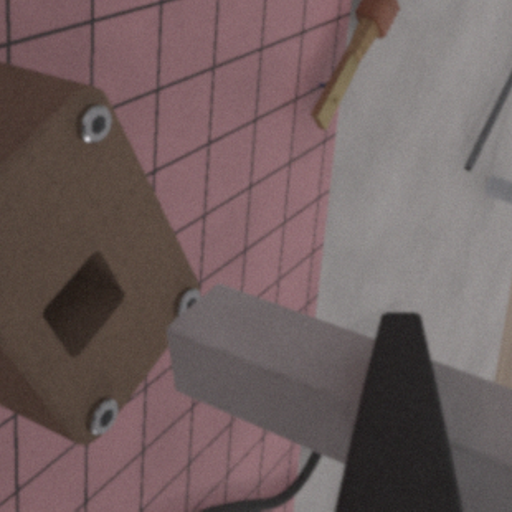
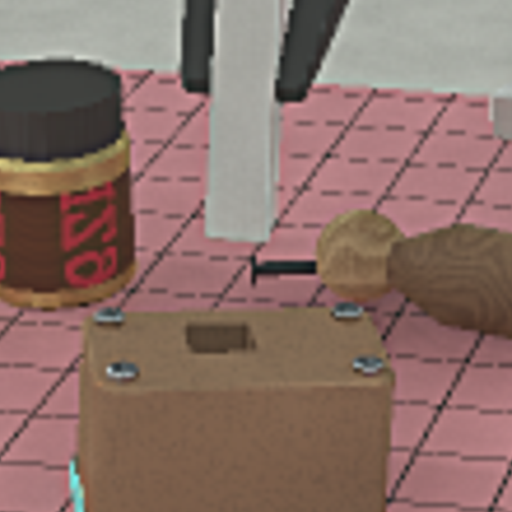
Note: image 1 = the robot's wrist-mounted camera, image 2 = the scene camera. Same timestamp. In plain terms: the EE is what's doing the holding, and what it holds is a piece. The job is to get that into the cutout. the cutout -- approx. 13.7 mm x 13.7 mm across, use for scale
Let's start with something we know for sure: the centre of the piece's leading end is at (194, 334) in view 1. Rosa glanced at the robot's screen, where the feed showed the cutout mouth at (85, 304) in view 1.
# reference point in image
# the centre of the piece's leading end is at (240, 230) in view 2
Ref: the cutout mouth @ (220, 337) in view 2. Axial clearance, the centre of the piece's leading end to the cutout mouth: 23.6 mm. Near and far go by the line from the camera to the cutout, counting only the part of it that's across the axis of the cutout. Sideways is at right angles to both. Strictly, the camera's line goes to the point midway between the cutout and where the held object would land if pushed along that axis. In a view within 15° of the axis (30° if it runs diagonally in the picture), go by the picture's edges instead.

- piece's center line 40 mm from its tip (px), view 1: (426, 427)
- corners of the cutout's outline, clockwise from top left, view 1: (97, 247), (126, 296), (73, 361), (40, 312)
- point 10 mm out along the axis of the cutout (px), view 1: (131, 322)
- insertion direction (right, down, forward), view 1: [-0.88, -0.19, 0.43]
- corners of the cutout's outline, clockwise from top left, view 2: (181, 324), (249, 322), (259, 351), (190, 353)
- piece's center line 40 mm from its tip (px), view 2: (250, 40)
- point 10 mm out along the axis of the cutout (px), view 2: (222, 292)
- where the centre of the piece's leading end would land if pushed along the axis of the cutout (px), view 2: (234, 339)
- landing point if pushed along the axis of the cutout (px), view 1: (83, 290)
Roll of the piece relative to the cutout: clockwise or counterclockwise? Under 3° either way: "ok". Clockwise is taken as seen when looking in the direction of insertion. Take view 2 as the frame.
clockwise
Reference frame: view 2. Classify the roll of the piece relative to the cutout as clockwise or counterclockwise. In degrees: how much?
clockwise, 18°
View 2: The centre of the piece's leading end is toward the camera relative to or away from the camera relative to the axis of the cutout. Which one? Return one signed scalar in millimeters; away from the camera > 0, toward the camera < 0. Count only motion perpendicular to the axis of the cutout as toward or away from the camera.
0
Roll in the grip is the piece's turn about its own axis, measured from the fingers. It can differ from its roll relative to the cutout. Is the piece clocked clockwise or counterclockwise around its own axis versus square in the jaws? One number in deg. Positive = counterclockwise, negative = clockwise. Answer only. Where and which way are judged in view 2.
0
